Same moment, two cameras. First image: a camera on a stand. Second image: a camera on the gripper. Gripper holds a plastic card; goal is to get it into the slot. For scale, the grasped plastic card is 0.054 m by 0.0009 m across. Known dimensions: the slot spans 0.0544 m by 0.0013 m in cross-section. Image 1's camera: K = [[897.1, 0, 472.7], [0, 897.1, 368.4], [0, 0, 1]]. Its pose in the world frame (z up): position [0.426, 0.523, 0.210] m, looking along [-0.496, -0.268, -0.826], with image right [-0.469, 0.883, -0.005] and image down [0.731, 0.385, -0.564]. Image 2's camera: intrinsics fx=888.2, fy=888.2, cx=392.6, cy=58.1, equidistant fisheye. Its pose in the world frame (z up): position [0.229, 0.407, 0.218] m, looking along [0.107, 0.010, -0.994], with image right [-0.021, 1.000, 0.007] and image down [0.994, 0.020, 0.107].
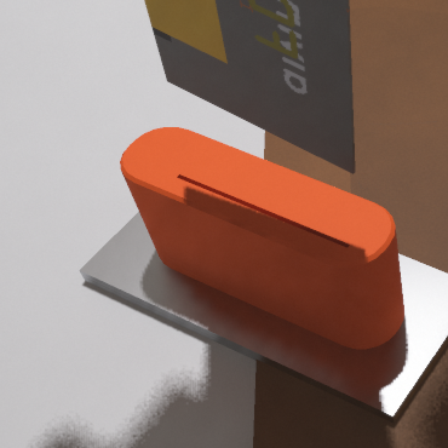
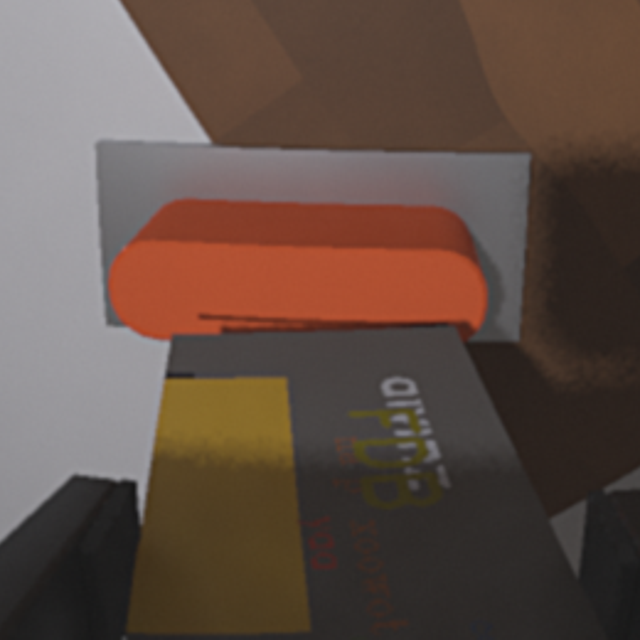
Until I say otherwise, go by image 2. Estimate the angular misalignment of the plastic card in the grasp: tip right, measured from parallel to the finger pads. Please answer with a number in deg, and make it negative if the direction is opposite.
-8
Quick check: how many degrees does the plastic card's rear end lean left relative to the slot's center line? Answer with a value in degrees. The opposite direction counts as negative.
-9
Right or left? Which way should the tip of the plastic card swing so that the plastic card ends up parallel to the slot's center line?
right
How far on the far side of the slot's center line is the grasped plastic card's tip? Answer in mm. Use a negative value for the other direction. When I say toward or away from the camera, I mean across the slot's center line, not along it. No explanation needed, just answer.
-7.1
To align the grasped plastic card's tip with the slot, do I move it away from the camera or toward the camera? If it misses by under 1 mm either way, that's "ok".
away
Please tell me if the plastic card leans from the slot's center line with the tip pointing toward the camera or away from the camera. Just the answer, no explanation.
toward
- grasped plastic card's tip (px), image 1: (259, 126)
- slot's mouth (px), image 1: (260, 209)
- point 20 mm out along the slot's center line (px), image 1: (244, 151)
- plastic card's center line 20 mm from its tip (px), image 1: (249, 64)
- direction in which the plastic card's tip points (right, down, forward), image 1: [-0.09, 0.46, 0.88]
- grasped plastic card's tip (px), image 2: (314, 333)
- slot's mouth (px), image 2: (322, 322)
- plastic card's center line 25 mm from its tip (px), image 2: (324, 401)
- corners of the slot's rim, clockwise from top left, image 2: (202, 314), (443, 321), (443, 327), (202, 319)
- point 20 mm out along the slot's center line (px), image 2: (315, 361)
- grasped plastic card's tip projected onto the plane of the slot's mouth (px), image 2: (322, 291)
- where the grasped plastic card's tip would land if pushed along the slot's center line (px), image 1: (276, 192)
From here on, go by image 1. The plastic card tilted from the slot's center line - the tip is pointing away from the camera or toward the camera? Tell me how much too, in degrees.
8° away
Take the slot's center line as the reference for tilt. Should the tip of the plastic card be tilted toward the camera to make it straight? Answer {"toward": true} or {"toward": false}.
{"toward": true}
